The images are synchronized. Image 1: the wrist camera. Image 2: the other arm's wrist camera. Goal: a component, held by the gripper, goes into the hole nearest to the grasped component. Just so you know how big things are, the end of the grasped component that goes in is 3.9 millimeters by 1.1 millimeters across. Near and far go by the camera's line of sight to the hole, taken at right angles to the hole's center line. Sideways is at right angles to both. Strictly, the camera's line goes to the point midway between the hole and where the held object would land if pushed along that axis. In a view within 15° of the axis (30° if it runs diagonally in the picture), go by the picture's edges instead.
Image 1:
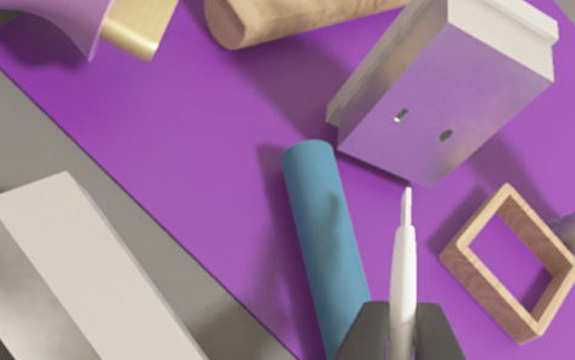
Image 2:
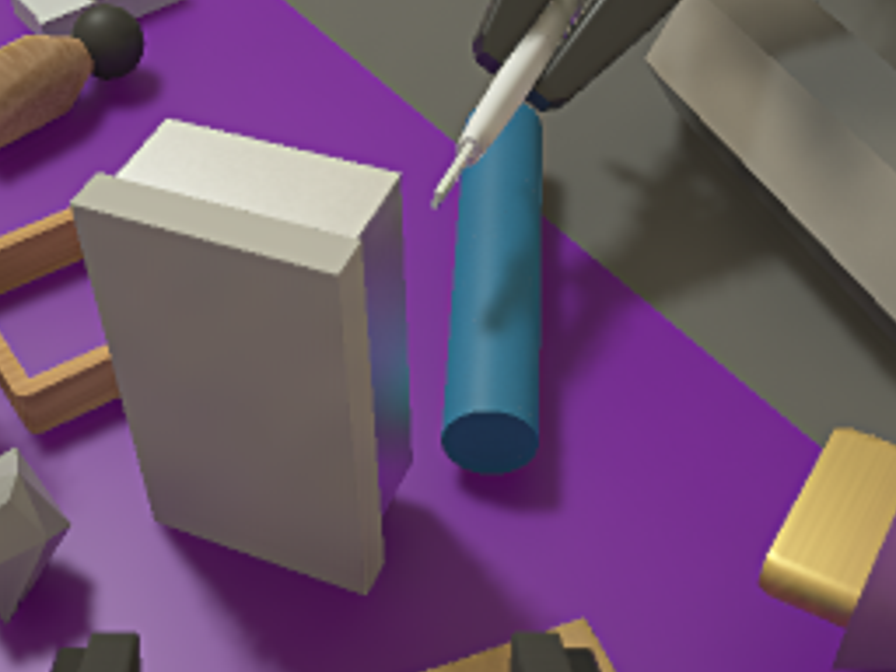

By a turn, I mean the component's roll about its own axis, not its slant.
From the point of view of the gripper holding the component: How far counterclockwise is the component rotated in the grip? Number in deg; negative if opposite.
-16

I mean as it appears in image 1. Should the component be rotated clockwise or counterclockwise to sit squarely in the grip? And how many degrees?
16 degrees counterclockwise

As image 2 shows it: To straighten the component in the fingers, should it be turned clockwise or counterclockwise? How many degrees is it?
16 degrees clockwise

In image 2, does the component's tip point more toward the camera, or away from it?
Toward

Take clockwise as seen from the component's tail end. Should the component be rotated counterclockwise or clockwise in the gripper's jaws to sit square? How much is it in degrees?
16 degrees counterclockwise
